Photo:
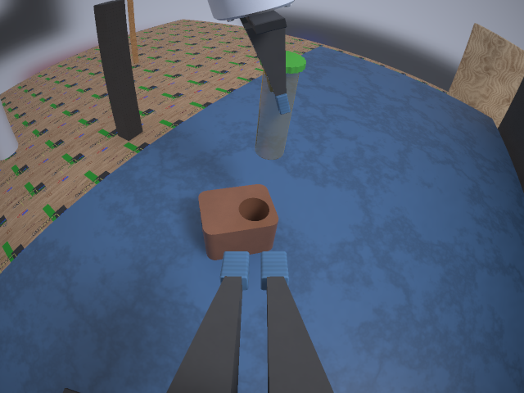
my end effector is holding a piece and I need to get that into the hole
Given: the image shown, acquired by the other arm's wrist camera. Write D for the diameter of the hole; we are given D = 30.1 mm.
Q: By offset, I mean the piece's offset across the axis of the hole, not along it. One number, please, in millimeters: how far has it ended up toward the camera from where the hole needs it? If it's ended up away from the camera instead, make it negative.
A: -42 mm
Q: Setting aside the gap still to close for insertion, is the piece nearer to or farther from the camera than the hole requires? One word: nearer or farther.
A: farther
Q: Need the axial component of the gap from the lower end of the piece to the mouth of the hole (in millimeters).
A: 41
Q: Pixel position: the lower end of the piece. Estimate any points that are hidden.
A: [269, 150]
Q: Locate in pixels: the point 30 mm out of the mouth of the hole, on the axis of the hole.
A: [256, 187]
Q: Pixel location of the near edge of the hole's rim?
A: [252, 221]
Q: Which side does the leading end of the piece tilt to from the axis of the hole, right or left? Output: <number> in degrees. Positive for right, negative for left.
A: -1
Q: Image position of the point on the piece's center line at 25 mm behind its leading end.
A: [272, 130]
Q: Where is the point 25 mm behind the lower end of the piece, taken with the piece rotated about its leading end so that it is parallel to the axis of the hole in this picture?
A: [272, 129]
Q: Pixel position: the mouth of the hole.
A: [254, 209]
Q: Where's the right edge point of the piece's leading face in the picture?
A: [282, 152]
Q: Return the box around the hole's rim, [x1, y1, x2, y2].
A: [238, 197, 269, 221]
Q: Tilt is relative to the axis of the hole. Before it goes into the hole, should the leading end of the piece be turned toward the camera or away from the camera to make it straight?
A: toward
